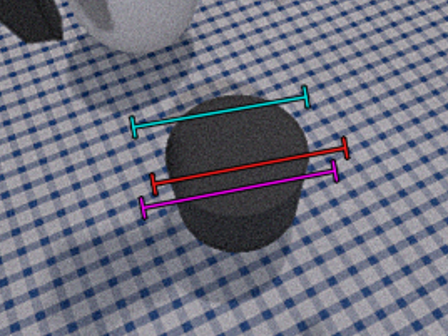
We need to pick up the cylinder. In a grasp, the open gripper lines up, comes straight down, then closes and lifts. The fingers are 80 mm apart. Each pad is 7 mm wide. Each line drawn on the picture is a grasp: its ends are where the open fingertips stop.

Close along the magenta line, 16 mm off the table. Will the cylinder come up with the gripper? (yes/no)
yes
